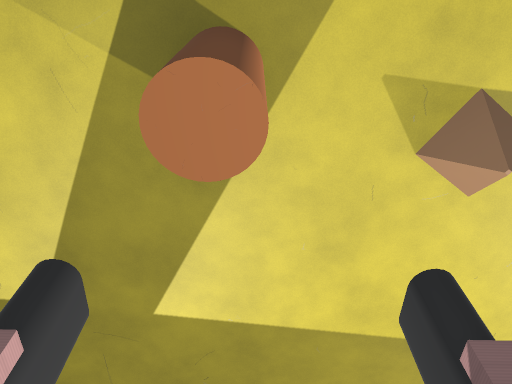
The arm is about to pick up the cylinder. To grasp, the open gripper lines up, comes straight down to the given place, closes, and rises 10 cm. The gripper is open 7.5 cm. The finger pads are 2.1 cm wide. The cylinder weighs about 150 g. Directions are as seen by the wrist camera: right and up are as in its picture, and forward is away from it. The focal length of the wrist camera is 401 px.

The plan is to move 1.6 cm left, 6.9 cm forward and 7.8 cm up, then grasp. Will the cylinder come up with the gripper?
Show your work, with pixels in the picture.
Open fingertips: (119, 59) and (301, 65)
Their height above the table: 6.7 cm
Way in: clear.
The fingers overlap it by 2.9 cm from their tips.
Width at the pads: 4.4 cm
Once gripped, the pads press on it about 10° from head-on.
Weight: about 150 g
Center of mass: (215, 91), 1.7 cm horizontally from the middle of where it's gripped
The pads can hold that.
Answer: Yes.

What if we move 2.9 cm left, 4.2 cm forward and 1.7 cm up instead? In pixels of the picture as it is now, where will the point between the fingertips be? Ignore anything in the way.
(165, 213)

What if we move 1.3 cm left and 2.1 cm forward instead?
(202, 275)

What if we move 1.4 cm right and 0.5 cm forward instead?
(301, 288)

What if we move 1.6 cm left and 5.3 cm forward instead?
(206, 256)

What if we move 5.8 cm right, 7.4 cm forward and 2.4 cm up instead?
(385, 193)

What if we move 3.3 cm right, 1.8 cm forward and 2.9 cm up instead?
(363, 176)

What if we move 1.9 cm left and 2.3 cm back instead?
(140, 326)
